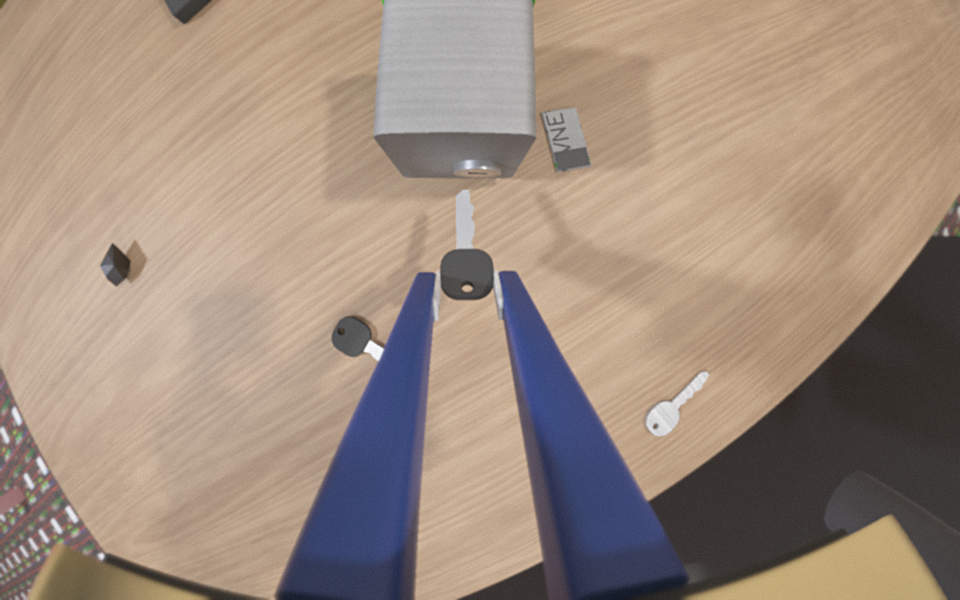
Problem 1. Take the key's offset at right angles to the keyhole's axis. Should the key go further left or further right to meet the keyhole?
right
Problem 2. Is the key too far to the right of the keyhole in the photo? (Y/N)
N
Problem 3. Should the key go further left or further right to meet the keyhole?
right
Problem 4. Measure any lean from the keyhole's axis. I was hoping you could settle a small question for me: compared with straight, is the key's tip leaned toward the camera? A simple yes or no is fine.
No
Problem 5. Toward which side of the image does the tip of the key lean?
Left
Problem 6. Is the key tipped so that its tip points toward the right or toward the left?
Its tip points toward the left.
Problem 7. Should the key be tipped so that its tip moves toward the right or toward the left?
Its tip should move toward the right.
